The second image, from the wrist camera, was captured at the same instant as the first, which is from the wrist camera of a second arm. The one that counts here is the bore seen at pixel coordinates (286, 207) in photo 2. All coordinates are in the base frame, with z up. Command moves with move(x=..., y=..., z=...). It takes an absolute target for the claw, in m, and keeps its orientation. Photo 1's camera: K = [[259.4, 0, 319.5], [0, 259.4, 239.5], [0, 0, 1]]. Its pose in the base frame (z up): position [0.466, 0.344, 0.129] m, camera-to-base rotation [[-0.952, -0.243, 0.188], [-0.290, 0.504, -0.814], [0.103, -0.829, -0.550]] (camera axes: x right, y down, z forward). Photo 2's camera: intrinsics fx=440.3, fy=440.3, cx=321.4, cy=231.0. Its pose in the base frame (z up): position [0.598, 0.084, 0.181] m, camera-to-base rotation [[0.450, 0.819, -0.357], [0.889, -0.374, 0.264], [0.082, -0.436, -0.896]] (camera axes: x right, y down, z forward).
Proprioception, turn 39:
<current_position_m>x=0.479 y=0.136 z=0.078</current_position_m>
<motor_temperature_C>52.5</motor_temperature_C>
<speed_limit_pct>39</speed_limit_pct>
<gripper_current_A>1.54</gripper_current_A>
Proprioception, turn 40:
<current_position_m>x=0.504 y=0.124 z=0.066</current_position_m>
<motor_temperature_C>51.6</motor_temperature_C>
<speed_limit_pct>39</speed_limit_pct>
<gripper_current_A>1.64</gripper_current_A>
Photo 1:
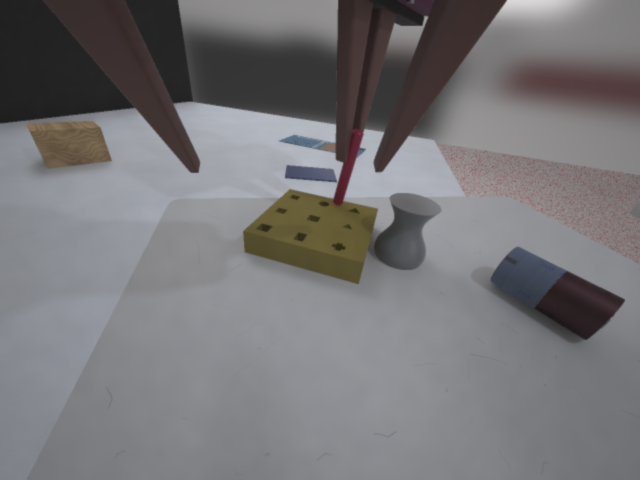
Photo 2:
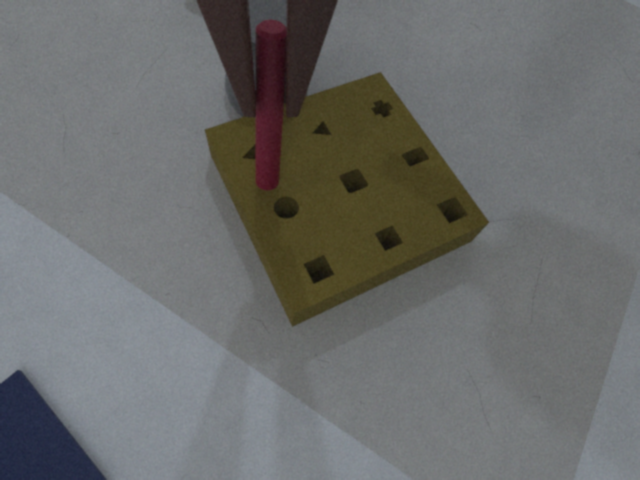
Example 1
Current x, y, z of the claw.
x=0.504 y=0.124 z=0.066

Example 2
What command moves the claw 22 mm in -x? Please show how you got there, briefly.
Now at x=0.504 y=0.124 z=0.066
Move by x=-0.022 y=0.000 z=0.000
x: 0.504 - 0.022 = 0.482
y: 0.124 + 0.000 = 0.124
z: 0.066 + 0.000 = 0.066
Answer: move(x=0.482, y=0.124, z=0.066)

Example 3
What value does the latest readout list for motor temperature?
51.6 C
